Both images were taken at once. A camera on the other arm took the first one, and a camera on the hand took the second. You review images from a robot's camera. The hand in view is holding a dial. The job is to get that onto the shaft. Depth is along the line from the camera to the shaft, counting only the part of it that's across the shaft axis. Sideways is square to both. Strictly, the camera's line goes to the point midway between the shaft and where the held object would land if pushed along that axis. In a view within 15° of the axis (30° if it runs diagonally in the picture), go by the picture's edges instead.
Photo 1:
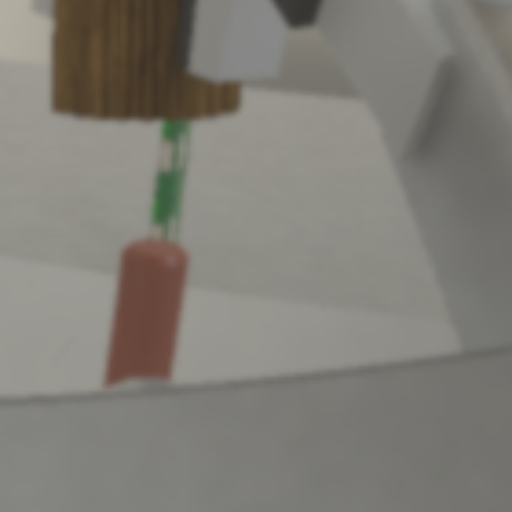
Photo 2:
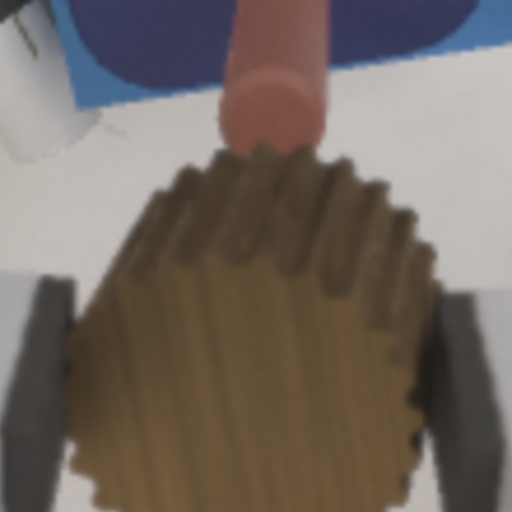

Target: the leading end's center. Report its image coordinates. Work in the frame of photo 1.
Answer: (145,109)

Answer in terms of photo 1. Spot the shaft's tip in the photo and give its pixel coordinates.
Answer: (156,247)

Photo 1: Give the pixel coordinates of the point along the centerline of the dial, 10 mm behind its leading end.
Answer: (147,28)

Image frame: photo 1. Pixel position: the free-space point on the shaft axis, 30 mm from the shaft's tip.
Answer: (181,16)

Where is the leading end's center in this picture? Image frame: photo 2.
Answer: (281,293)

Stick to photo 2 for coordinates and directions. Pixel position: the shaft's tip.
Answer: (271,124)

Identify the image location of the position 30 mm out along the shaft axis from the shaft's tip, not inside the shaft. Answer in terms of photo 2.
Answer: (254,289)

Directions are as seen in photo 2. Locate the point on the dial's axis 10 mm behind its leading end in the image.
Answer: (258,358)

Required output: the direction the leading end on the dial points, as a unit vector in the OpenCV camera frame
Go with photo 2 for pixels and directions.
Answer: [0.15, -0.42, 0.89]

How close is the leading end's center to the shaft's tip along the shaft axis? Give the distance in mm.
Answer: 19.0 mm

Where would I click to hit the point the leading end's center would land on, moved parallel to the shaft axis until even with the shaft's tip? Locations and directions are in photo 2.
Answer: (288,190)

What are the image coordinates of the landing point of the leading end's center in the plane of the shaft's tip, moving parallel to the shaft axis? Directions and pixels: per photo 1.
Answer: (128,256)

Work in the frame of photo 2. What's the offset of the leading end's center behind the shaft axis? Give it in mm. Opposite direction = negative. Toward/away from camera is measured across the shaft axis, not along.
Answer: +5.6

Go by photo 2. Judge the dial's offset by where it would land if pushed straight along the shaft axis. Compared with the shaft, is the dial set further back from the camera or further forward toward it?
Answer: Further back

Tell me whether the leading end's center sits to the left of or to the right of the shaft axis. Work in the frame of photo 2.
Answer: right

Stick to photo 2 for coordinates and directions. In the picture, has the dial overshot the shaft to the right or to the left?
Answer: It has overshot to the right.

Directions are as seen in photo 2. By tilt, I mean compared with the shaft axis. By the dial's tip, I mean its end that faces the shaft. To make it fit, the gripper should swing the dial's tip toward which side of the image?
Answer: Left

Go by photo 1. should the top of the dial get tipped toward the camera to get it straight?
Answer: yes

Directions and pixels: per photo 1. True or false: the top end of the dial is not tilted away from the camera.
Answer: False
